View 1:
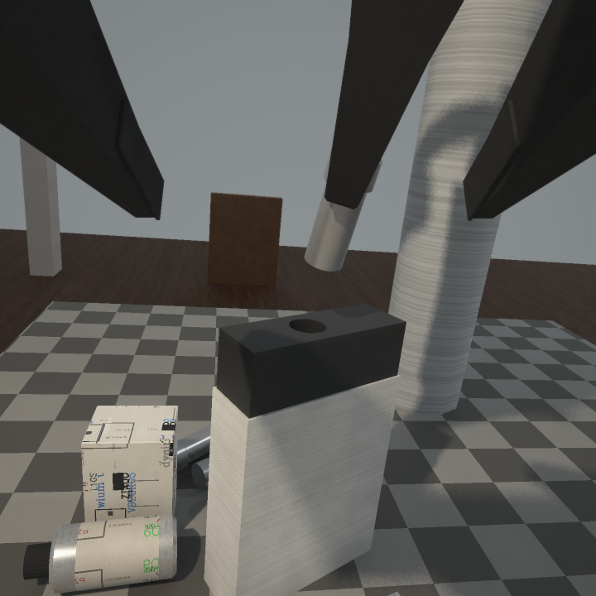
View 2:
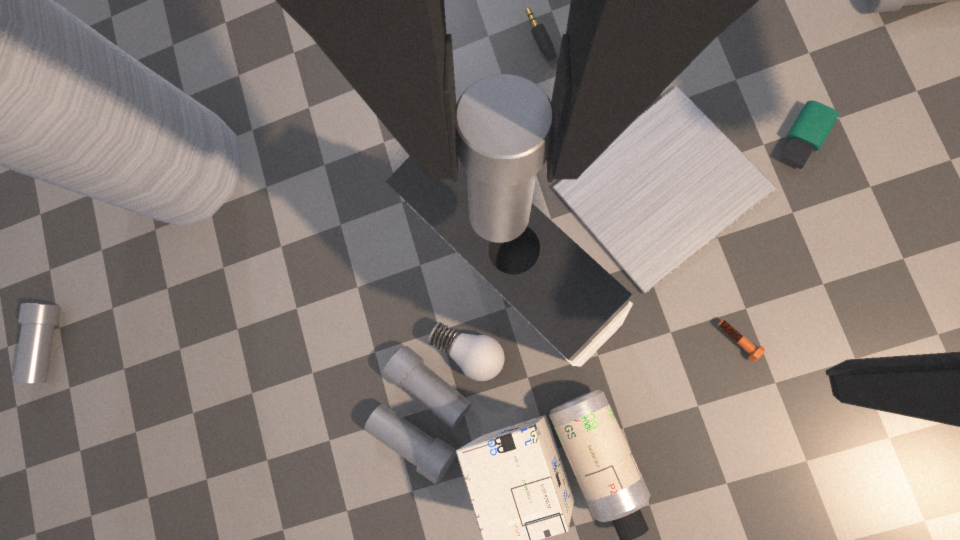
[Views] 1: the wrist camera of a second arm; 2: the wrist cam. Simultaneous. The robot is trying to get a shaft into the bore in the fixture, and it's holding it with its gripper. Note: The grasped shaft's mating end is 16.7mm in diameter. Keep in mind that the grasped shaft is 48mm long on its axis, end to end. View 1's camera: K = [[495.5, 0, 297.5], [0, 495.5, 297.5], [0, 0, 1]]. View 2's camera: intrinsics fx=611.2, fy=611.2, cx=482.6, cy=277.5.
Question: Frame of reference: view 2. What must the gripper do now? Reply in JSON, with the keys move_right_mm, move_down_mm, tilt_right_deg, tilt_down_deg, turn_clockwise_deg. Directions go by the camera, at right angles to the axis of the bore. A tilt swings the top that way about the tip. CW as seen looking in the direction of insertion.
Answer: {"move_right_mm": 0.0, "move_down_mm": 3.7, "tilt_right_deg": -10, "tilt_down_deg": 11, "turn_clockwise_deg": 0}
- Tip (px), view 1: (323, 261)
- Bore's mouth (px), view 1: (307, 325)
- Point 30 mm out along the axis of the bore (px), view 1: (314, 261)
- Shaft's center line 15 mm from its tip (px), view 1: (333, 230)
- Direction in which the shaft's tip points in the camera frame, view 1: [-0.25, 0.84, 0.49]
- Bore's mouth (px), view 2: (513, 248)
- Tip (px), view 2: (499, 214)
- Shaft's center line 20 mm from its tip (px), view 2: (501, 179)
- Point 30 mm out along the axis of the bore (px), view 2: (499, 228)
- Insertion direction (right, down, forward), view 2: [0.18, 0.14, 0.97]
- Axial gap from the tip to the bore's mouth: 30.2 mm
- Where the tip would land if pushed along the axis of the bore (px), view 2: (514, 237)
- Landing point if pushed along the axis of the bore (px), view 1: (315, 327)
